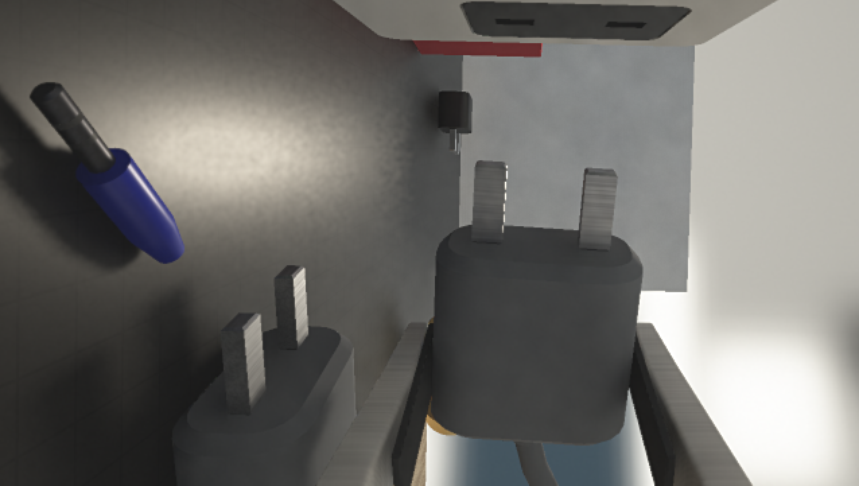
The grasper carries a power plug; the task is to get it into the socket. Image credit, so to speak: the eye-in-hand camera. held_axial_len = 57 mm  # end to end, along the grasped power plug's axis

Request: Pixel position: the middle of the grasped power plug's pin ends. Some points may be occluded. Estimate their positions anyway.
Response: (546, 166)
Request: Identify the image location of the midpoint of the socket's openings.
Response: (570, 23)
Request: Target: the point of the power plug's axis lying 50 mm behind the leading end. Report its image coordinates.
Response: (529, 384)
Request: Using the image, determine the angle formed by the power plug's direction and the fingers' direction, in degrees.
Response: 88°
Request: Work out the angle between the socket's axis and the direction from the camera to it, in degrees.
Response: 78°
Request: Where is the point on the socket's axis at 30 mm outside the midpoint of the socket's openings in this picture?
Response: (566, 174)
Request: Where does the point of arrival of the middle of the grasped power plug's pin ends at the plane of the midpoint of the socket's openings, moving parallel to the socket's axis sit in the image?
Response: (550, 23)
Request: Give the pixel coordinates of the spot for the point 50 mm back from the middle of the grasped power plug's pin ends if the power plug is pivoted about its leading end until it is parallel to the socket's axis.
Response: (539, 413)
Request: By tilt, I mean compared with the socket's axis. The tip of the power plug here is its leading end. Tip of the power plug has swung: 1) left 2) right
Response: 2
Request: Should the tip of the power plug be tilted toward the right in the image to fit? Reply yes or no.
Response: no
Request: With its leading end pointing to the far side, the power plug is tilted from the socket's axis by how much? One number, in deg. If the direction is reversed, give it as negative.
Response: -13
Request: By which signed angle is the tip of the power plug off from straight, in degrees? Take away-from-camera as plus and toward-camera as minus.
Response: -13°
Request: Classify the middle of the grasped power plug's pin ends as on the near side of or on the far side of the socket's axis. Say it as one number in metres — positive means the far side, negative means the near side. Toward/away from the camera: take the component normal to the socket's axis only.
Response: +0.0001
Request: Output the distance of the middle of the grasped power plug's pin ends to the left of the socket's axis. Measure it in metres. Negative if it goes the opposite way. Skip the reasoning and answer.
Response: +0.0040
